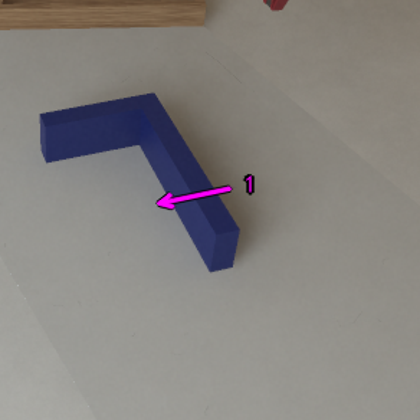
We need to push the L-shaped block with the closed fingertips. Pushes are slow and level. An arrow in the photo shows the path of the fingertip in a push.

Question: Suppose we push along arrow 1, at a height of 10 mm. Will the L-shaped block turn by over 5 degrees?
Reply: Yes

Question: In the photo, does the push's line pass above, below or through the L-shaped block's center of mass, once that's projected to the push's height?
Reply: Below it
